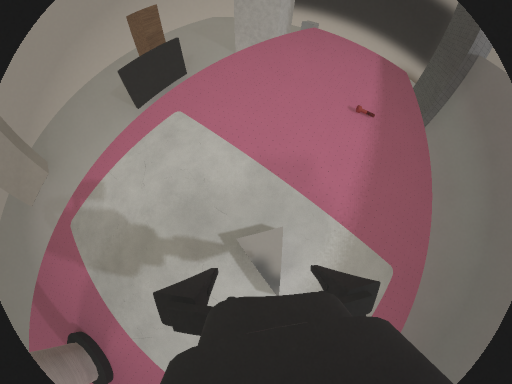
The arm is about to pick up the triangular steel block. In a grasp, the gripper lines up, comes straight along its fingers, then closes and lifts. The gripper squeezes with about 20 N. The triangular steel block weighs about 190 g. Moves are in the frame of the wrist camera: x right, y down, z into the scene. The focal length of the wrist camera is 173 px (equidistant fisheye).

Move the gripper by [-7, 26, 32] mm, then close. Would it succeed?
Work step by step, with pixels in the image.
Open fingertips: [220, 279] and [291, 278]
Their height above the table: 13 mm
Way in: clear.
The fingers overlap it by 5 mm from their tips.
Width at the pads: 12 mm
Once gripped, the pads press on it about 20° from head-on.
Weight: about 190 g
Center of mass: [265, 255]
The pads can hold that.
Answer: Yes
